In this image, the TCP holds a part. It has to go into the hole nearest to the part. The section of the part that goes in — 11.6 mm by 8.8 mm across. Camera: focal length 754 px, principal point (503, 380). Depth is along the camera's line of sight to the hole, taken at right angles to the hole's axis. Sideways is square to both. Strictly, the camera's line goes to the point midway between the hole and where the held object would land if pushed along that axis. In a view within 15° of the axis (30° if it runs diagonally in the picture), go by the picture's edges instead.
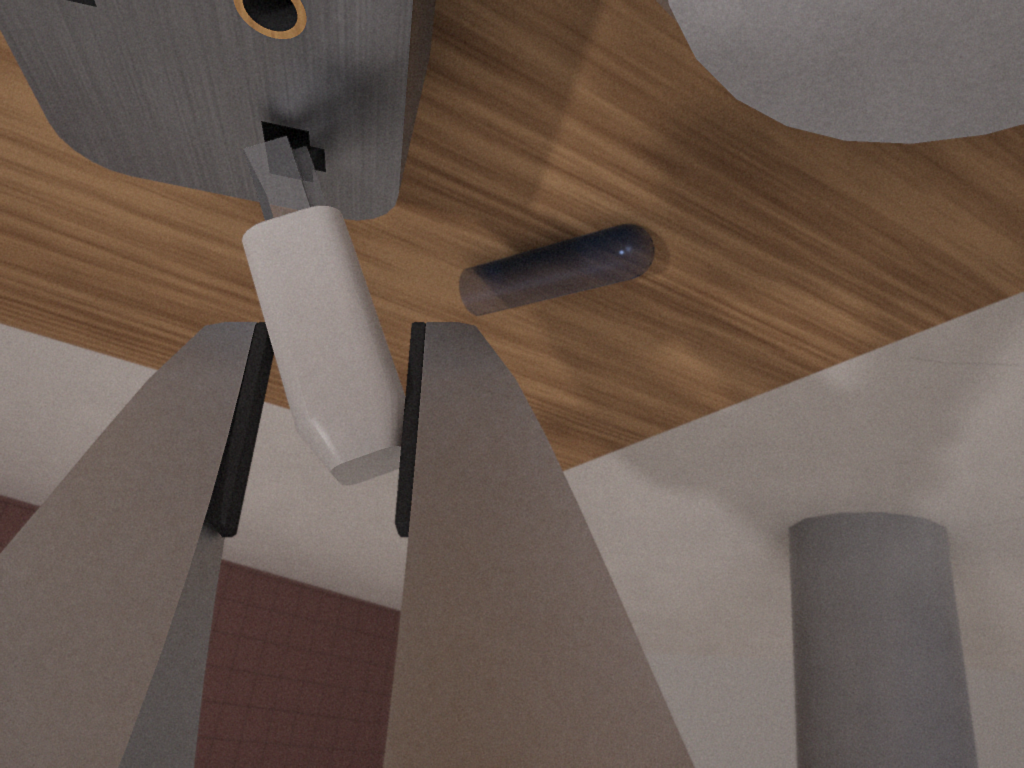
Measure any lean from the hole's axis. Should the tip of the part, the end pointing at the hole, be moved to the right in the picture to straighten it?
Yes
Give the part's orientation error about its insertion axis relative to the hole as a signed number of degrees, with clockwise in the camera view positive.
-10°
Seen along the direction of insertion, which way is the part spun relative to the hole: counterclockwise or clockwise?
It's spun counterclockwise.
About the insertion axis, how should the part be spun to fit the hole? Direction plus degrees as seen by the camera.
CW 10°
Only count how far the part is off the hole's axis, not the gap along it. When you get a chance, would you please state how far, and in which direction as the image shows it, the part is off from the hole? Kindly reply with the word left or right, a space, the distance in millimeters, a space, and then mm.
left 1.3 mm
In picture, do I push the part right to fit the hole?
Yes
